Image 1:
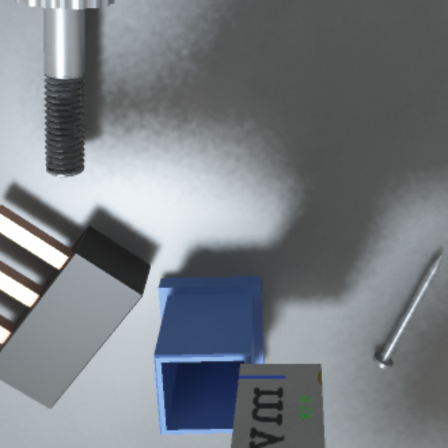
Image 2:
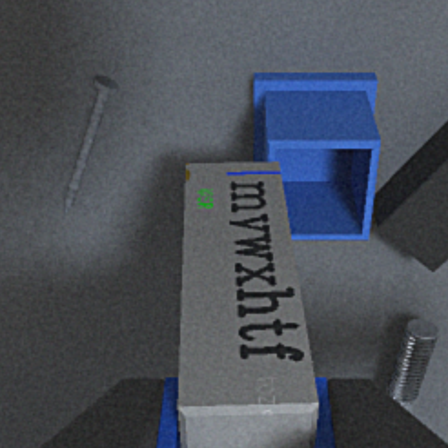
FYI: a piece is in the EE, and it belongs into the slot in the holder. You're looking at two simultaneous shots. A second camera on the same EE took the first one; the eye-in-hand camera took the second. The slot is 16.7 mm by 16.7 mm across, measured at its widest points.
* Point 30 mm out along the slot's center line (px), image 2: [334, 288]
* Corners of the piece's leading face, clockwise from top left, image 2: [190, 165], [274, 164], [272, 237], [194, 238]
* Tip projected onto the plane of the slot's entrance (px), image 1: [281, 390]
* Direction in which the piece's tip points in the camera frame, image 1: [0.03, -0.32, 0.95]
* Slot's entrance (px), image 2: [320, 193]
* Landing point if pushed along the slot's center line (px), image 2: [233, 198]
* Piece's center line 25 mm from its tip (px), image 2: [237, 281]
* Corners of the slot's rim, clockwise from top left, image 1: [160, 362], [244, 360], [246, 428], [166, 430]
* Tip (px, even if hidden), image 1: [281, 394]
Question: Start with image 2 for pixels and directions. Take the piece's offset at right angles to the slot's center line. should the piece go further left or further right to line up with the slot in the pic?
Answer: further right
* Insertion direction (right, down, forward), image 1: [-0.01, -0.32, 0.95]
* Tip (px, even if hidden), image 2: [232, 202]
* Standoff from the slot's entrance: 1.4 mm
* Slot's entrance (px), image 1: [204, 396]
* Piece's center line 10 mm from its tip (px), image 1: [280, 430]
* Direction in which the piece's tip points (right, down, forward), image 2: [-0.04, -0.68, 0.73]
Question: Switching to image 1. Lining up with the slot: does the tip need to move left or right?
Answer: Left
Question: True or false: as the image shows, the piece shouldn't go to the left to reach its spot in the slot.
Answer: False
